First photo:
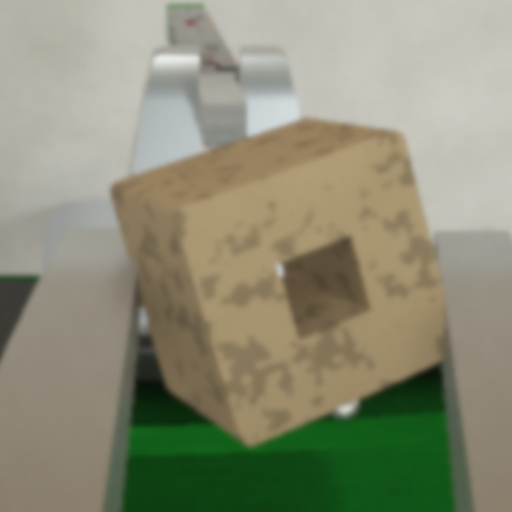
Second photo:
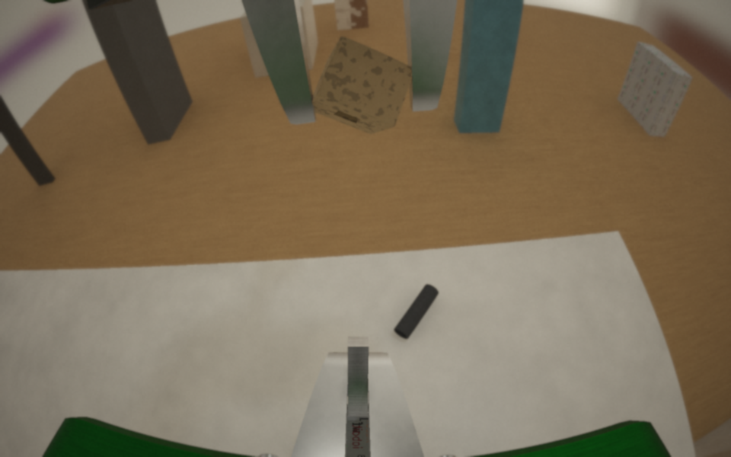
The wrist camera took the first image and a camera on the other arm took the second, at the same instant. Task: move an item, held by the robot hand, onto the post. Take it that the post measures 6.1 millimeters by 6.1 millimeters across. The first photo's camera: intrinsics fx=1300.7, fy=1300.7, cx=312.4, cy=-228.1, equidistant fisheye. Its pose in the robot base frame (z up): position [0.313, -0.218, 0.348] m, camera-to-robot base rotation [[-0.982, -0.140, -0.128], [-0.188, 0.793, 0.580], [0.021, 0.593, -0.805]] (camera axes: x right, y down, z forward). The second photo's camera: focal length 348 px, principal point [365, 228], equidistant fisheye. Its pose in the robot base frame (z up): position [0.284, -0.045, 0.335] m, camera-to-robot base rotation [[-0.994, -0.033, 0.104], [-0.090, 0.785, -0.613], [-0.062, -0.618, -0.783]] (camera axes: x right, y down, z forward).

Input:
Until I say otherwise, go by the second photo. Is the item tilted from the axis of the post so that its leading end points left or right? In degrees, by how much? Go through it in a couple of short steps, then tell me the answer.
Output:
Leading end at [347, 117]
10 mm back along its center line: [360, 83]
If it were straight, that would be at [348, 80]
The difference has a component of 12.4 px right
At about 3.83 px/mm, that's 12.4 / 3.83 = 3.2 mm
Its back end leans asin(3.2 / 10) = 19° that way, so its leading end points left
So: Left, 19°

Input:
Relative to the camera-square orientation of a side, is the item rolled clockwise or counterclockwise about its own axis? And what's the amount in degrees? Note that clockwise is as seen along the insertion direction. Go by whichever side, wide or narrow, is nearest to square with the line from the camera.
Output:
Counterclockwise, 9°

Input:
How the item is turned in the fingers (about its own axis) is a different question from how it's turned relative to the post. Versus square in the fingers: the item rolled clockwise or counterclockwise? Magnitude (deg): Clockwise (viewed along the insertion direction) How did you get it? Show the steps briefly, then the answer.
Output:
Across its leading end, its midline runs from [311, 103] to [382, 131]
Square in the fingers, that would run from [311, 105] to [384, 129]
So it's rolled about 16° counterclockwise
So: Counterclockwise, 16°

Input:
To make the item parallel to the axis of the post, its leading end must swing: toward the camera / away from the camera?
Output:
Away

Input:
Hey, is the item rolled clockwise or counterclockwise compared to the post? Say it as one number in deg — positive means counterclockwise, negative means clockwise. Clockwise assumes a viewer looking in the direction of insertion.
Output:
14

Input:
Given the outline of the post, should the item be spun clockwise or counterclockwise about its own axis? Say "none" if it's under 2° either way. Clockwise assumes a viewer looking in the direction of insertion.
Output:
Clockwise
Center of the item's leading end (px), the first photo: [240, 254]
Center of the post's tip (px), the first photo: [225, 125]
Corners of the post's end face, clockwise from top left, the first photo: [203, 103], [248, 103], [248, 146], [203, 147]
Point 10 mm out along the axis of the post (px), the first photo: [231, 139]
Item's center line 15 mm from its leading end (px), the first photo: [318, 284]
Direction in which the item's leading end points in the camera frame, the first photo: [-0.45, 0.17, 0.88]
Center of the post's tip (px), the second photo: [358, 341]
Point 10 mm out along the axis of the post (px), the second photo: [358, 310]
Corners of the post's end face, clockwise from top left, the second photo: [348, 336], [368, 336], [368, 346], [347, 346]
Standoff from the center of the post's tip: 62.5 mm
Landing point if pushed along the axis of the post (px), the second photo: [346, 340]
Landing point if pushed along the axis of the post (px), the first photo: [201, 123]

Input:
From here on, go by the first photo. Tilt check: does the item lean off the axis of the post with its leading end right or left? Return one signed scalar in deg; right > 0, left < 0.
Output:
-19

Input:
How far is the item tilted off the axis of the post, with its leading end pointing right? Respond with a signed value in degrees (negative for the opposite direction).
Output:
-19
